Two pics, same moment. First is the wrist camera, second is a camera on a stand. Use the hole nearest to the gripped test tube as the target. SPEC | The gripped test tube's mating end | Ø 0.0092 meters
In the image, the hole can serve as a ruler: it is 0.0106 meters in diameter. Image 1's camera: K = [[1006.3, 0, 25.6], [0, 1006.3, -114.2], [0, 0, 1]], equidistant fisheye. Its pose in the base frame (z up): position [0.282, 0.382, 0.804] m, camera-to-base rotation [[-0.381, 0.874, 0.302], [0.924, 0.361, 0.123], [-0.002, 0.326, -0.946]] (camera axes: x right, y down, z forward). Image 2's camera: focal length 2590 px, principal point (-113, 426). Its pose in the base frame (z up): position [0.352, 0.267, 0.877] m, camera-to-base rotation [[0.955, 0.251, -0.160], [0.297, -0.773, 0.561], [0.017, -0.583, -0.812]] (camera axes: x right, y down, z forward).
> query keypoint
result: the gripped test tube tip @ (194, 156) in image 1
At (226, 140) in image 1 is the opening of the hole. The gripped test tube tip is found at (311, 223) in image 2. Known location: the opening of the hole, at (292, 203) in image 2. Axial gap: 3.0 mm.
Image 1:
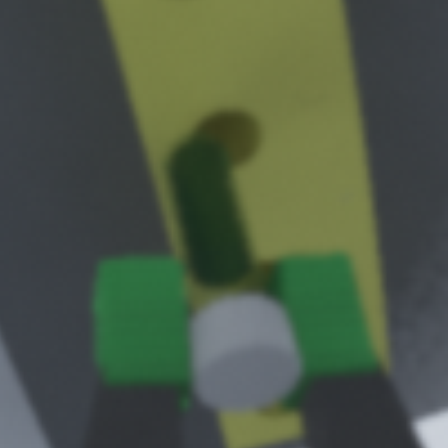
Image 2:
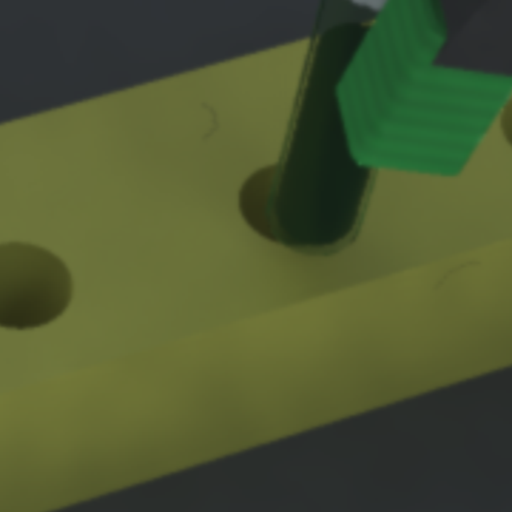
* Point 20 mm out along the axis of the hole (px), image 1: (253, 227)
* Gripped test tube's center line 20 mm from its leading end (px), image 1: (217, 251)
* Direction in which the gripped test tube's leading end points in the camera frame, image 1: [-0.01, -0.36, 0.93]
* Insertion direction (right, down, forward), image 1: [0.00, -0.33, 0.95]
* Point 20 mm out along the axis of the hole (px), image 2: (324, 60)
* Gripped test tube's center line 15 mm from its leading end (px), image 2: (342, 114)
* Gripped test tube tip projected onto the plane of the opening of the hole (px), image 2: (307, 243)
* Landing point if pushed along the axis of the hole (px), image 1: (191, 144)

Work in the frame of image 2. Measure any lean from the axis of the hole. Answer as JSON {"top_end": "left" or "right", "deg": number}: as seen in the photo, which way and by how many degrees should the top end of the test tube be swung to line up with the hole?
{"top_end": "left", "deg": 1.9}

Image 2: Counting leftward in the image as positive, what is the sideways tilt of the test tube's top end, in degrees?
-1.9°

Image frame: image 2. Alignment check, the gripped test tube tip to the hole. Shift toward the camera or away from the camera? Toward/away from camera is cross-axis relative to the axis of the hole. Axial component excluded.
Away

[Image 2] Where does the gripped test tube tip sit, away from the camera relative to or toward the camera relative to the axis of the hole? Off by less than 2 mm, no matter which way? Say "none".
Toward

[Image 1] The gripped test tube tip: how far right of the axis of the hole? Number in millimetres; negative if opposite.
-5.0

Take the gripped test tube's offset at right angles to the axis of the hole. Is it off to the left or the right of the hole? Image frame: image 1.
left
